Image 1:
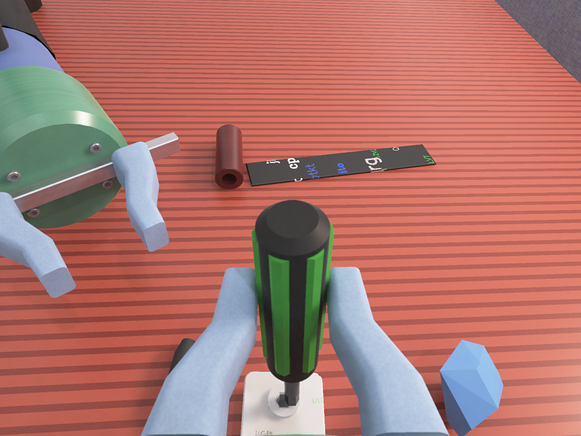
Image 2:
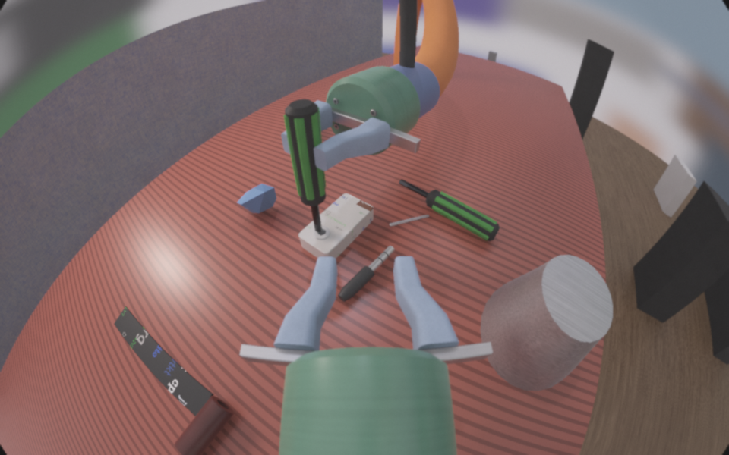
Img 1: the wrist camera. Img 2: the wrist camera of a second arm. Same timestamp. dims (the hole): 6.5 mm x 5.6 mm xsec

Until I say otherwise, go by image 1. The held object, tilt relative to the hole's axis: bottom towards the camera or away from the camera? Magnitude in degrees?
away, 0.4°
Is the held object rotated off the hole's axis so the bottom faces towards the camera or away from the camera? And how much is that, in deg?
away, 0.4°
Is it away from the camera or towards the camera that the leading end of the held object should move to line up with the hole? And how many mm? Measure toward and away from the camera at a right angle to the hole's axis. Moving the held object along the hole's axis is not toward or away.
towards, 0.5 mm
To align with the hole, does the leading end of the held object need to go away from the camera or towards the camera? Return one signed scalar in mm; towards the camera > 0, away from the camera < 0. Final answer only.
+0.5
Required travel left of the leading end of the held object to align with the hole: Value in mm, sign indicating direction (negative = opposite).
+3.5
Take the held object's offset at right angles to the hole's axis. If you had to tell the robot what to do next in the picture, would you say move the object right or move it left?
I'd say move it left.
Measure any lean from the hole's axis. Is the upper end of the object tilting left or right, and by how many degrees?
Left, 2.9 degrees
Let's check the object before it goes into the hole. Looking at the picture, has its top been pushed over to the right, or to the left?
Left
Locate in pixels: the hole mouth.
(283, 400)
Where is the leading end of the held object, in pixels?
(292, 399)
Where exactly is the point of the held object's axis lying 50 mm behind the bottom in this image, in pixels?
(292, 342)
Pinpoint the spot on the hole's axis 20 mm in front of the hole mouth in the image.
(285, 380)
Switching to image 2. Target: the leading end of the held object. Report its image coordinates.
(318, 230)
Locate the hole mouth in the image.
(321, 232)
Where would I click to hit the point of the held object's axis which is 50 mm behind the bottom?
(311, 185)
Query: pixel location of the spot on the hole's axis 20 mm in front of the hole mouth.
(318, 215)
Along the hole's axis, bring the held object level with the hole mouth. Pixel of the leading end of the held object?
(318, 230)
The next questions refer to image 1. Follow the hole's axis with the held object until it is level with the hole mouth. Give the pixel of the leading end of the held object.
(291, 400)
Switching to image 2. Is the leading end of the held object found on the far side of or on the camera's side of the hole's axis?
far side
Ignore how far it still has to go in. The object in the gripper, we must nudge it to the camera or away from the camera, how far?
To the camera, 2.8 mm.
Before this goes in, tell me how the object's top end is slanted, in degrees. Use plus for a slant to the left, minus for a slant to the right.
-1.9°
